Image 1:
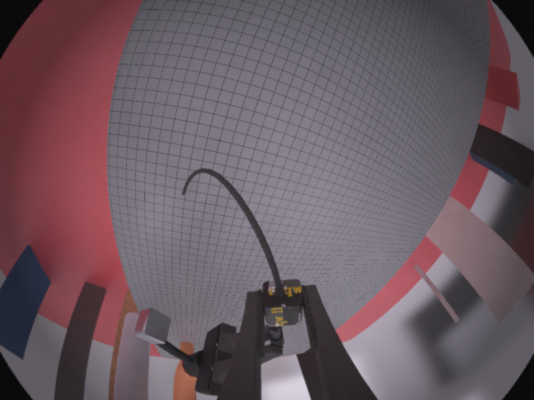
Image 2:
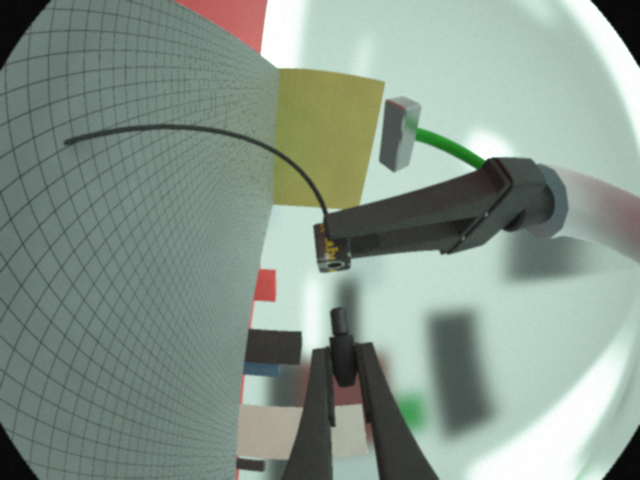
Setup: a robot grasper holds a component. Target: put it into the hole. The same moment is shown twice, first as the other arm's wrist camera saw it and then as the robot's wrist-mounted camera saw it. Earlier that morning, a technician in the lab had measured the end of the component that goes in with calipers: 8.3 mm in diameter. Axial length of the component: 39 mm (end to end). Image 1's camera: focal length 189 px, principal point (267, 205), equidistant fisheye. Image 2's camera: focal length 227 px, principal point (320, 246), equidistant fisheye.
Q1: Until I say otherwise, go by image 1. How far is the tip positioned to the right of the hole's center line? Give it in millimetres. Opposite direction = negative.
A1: -7.5
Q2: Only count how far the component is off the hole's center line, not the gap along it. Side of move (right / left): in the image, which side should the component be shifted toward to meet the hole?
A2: Right
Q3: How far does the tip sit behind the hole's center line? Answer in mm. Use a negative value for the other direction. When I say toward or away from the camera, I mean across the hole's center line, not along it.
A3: 2.5
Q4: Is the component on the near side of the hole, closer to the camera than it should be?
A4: No
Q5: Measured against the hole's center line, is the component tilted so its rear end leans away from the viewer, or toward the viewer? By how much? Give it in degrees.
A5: 0°
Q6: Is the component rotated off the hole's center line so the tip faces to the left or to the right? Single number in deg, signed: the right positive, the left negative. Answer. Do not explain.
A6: 0
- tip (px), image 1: (274, 328)
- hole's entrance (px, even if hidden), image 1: (282, 313)
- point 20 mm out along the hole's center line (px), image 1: (284, 325)
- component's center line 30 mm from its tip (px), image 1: (277, 341)
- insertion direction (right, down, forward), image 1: [-0.12, -0.88, -0.46]
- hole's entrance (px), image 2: (334, 265)
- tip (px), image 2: (337, 308)
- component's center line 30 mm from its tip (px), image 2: (344, 367)
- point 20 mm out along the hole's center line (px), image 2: (339, 299)
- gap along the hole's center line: 25.9 mm
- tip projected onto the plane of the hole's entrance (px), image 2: (331, 260)
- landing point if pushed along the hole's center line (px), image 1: (270, 311)
